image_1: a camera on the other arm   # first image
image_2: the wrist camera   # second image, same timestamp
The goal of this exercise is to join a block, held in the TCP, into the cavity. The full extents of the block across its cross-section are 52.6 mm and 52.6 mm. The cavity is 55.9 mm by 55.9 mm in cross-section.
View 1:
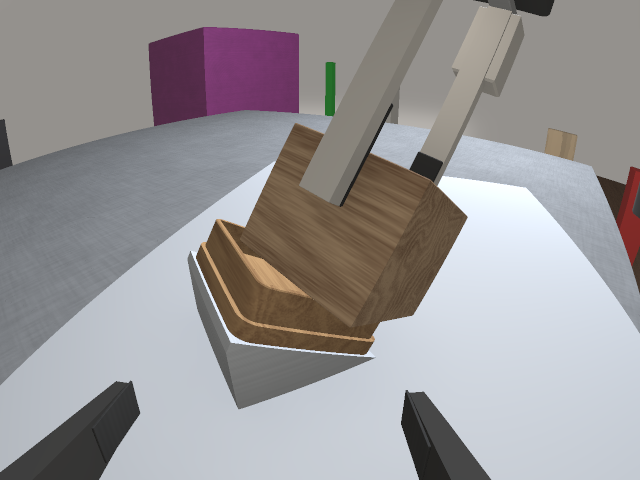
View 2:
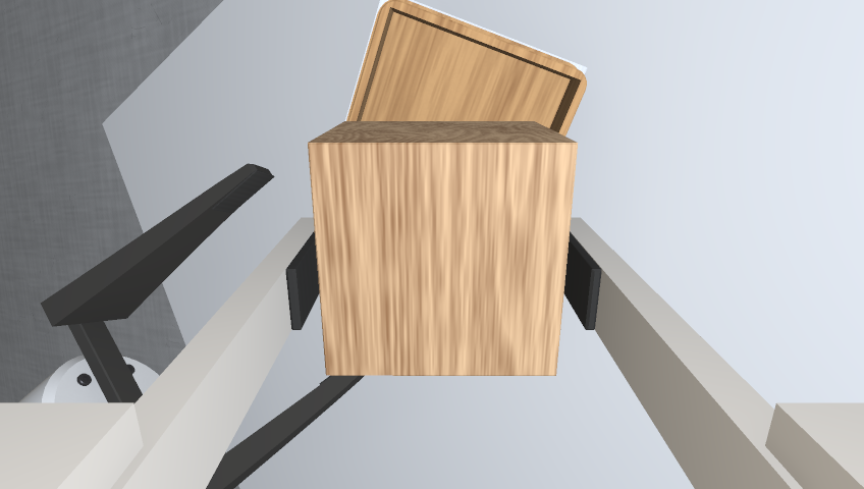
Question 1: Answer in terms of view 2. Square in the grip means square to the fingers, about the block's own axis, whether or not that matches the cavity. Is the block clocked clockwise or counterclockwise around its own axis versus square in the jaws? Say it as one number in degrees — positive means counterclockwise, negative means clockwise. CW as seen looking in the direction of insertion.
0

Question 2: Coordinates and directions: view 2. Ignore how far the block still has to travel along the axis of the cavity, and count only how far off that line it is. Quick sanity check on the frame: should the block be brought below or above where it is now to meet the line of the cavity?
Above

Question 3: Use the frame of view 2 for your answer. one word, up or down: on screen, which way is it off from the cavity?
down

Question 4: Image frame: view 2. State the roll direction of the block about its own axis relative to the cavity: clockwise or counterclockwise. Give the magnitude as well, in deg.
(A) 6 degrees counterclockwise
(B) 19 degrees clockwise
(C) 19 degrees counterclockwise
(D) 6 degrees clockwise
C

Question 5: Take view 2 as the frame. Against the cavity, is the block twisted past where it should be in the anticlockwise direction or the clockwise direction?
anticlockwise

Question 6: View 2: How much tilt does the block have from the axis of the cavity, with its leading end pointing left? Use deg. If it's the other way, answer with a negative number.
0

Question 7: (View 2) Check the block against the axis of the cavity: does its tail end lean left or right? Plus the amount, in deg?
0 degrees

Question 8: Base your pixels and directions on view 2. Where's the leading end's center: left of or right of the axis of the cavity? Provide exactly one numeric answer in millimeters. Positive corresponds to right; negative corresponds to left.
-3.8

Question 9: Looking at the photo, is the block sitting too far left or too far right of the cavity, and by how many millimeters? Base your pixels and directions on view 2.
Too far left, 3.8 mm

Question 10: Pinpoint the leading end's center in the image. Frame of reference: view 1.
[332, 281]

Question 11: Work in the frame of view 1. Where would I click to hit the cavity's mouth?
[298, 263]

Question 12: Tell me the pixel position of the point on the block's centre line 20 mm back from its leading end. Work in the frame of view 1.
[357, 233]

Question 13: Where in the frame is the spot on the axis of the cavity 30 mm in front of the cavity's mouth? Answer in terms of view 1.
[331, 198]

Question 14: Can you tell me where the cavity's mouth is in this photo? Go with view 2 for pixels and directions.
[452, 142]

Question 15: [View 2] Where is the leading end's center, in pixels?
[439, 212]

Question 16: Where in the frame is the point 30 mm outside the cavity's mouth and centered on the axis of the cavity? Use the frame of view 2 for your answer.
[457, 159]

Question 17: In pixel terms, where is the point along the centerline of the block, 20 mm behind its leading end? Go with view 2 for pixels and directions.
[440, 232]

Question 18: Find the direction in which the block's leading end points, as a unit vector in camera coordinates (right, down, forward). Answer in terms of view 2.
[0.00, -0.32, 0.95]

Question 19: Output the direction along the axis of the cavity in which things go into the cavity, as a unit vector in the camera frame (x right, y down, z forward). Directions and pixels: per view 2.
[0.00, -0.32, 0.95]

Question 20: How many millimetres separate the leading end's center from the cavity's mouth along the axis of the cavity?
3.6 mm

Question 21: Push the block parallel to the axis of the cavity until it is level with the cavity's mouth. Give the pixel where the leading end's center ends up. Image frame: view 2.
[438, 208]

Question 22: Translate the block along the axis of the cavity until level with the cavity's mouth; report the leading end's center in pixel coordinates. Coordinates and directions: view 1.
[327, 289]

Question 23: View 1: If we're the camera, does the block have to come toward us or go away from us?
away from us

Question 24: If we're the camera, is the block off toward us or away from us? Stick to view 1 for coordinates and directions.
toward us
